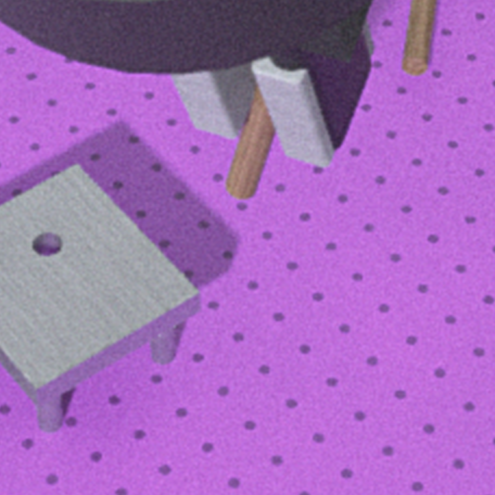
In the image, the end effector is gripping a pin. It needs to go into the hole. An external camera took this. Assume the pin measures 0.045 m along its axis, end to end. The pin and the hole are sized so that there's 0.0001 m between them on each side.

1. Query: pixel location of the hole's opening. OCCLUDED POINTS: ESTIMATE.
(47, 244)
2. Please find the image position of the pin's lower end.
(240, 186)
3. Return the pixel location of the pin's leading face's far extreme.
(240, 173)
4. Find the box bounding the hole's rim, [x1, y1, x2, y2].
[32, 232, 62, 256]
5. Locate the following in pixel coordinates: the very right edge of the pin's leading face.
(257, 187)
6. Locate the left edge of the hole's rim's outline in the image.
(31, 245)
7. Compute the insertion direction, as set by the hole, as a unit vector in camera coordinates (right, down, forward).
[0.01, 0.74, 0.67]
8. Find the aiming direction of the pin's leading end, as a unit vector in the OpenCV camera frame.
[-0.18, 0.67, 0.72]
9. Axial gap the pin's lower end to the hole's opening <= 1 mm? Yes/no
No
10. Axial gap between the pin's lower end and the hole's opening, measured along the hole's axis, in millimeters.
41.4 mm
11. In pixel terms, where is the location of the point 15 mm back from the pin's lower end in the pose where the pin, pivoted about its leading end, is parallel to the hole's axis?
(240, 128)
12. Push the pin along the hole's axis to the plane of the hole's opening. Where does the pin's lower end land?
(241, 332)
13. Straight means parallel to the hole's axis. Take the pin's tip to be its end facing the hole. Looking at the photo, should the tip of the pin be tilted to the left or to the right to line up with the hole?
To the right.
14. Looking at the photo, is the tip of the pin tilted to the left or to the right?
To the left.
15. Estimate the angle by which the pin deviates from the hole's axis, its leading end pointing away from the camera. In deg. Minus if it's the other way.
+5.5
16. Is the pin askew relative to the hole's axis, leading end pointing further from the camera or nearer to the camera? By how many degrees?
5.5 degrees further
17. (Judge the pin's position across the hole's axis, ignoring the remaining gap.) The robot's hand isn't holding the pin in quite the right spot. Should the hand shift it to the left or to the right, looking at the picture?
It should shift it to the left.
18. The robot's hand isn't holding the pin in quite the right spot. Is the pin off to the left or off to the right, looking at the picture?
It's off to the right.
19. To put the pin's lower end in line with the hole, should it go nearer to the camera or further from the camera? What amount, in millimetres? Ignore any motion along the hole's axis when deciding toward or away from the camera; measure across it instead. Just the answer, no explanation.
24.3 mm further
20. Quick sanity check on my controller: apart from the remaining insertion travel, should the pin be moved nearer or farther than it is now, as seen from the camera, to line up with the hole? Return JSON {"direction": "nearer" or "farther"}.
{"direction": "farther"}
